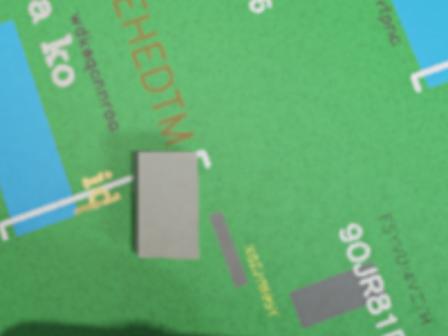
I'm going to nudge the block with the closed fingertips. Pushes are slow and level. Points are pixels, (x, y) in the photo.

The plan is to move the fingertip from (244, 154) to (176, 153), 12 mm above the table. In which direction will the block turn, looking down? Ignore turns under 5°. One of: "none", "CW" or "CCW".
CCW

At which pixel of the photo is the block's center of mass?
(164, 201)

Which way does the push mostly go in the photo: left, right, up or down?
left
